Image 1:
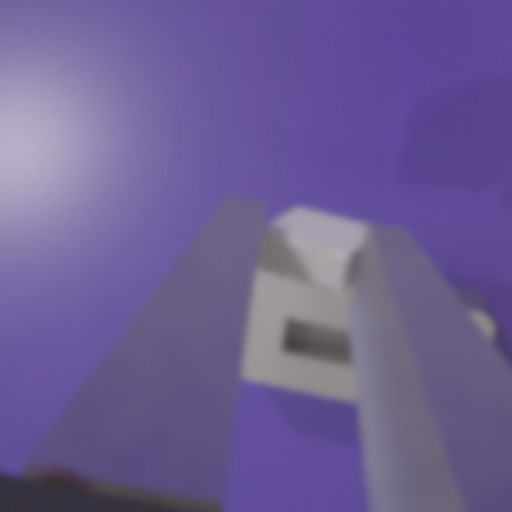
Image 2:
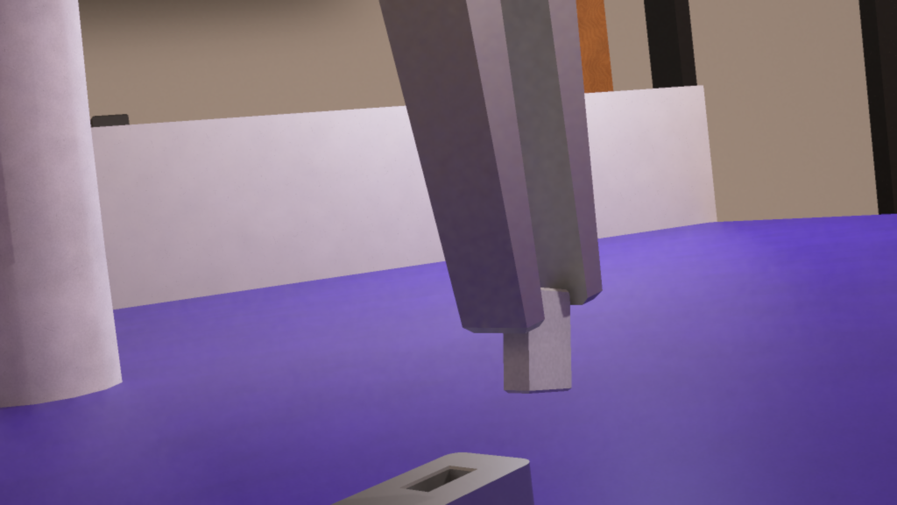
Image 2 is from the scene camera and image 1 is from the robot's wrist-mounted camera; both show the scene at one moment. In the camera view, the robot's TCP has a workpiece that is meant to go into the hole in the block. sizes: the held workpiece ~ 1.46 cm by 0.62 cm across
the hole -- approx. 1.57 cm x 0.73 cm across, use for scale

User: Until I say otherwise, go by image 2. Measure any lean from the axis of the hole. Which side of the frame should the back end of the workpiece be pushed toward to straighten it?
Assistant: Left
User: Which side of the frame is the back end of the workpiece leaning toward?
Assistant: Right
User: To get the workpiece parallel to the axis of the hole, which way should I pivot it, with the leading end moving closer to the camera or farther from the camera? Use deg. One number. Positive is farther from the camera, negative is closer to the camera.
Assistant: 9
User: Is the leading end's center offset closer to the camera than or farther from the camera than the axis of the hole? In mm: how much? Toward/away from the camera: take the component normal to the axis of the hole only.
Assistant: closer, 16.5 mm
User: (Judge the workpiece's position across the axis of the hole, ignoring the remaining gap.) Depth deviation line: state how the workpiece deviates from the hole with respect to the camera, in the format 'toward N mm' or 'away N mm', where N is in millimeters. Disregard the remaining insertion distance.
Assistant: toward 16.5 mm
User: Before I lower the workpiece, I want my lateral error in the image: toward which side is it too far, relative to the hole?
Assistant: The right.
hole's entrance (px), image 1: (322, 344)
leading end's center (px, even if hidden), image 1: (335, 233)
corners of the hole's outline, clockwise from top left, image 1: (287, 319), (365, 335), (358, 369), (280, 352)
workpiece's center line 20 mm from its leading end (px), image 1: (301, 261)
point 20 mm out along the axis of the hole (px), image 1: (313, 383)
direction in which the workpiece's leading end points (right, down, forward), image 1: [0.19, -0.15, 0.97]
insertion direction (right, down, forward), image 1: [0.00, -0.18, 0.98]
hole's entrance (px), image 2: (439, 478)
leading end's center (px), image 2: (538, 391)
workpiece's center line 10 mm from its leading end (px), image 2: (537, 341)
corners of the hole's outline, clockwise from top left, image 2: (402, 487), (449, 466), (474, 469), (428, 491)
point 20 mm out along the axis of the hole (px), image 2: (428, 387)
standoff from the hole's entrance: 19.9 mm
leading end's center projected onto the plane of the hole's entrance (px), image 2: (549, 489)
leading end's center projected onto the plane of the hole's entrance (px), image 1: (342, 208)
